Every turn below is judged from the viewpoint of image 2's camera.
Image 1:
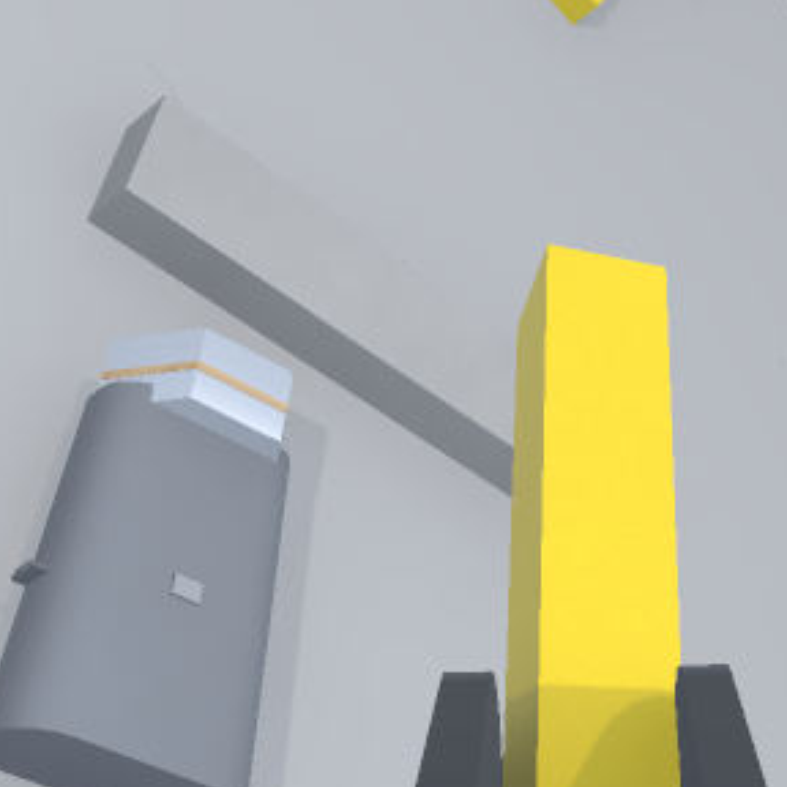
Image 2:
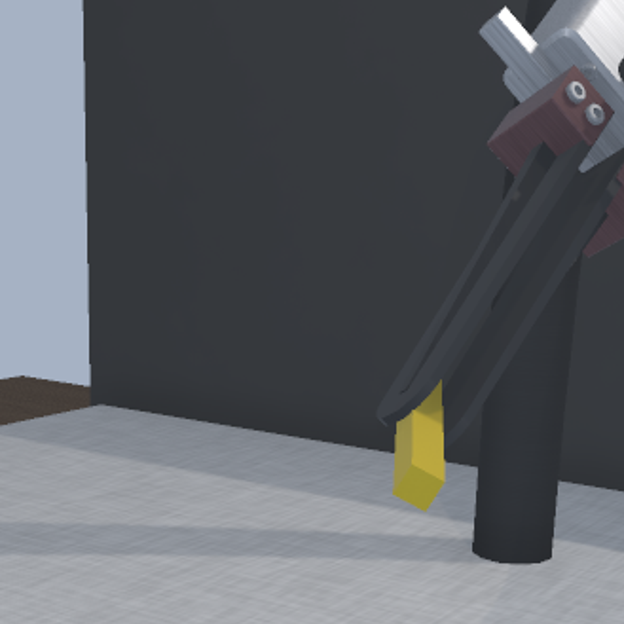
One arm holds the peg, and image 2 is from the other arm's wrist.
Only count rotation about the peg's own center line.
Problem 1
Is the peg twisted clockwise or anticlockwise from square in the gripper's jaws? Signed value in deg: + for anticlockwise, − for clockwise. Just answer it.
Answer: 17
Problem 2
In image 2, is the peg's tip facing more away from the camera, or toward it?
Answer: toward
